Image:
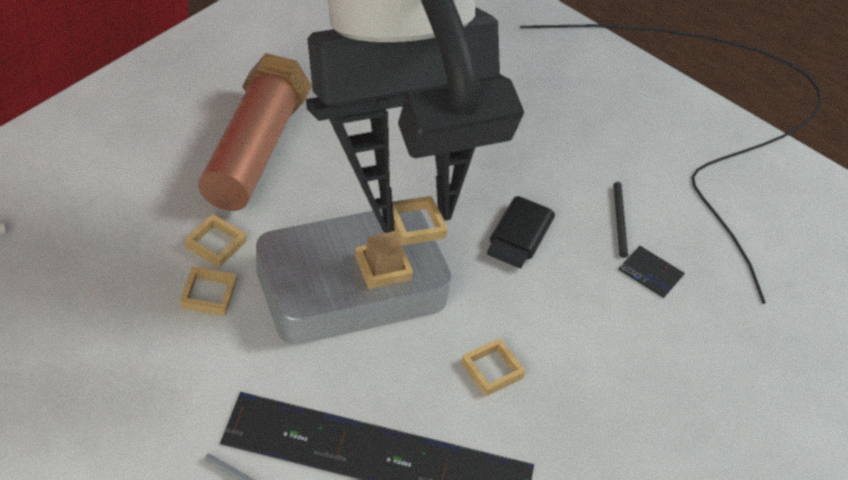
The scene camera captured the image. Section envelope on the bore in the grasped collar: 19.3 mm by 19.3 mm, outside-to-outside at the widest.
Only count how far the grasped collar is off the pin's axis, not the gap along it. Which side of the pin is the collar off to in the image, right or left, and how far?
Right, 14.4 mm
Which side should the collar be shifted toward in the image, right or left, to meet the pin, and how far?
Left, 14.4 mm
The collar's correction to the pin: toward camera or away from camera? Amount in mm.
Away from camera, 2.8 mm.
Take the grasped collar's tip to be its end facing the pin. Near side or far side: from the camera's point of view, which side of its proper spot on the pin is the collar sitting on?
Near side
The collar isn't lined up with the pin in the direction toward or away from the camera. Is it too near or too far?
Too near
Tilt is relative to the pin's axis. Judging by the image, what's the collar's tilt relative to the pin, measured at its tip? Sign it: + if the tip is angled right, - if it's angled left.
-3°
